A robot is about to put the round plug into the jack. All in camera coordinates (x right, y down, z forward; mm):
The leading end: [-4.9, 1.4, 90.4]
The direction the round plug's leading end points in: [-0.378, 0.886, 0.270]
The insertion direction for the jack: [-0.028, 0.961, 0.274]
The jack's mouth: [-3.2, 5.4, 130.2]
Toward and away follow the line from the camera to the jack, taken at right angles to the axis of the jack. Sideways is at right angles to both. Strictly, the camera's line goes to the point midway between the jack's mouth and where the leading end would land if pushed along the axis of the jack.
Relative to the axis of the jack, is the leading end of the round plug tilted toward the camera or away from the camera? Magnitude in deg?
2° away
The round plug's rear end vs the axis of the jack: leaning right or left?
Right
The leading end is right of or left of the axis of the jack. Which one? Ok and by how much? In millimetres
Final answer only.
3.2 mm left
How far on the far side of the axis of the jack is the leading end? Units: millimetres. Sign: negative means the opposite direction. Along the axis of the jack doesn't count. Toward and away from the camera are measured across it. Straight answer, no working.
-37.1
